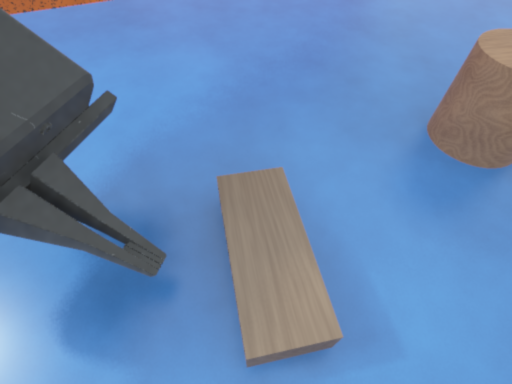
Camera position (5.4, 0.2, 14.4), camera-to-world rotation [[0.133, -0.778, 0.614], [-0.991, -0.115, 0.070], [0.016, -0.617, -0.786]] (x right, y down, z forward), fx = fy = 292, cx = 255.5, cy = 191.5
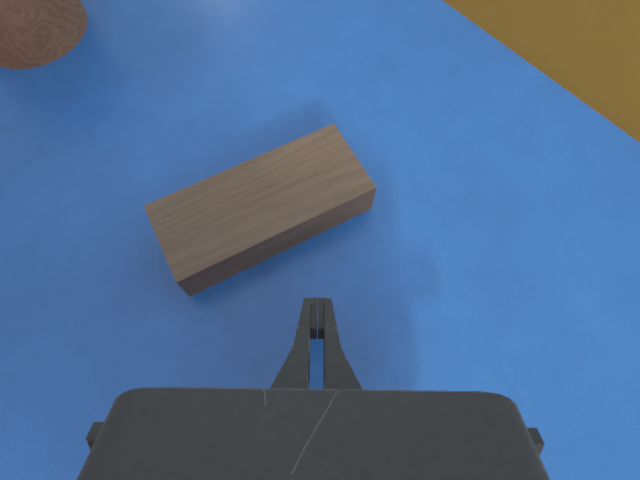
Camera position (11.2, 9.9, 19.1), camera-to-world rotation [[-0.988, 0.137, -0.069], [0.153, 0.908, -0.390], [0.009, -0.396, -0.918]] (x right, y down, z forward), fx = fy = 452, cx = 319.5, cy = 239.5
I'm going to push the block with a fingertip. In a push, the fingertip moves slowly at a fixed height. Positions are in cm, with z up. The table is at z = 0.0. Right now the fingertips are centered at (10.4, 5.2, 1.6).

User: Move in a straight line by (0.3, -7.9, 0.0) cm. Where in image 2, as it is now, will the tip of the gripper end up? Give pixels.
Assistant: (286, 140)

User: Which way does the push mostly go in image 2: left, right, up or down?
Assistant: up

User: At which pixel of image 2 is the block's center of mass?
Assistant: (263, 207)

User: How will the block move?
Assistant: It slides, and turns counterclockwise by about 45° (seen from above).

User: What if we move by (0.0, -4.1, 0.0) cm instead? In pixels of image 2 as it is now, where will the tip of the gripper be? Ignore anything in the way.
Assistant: (303, 211)

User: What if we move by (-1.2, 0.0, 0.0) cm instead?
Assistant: (347, 298)

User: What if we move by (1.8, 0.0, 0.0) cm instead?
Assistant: (271, 309)
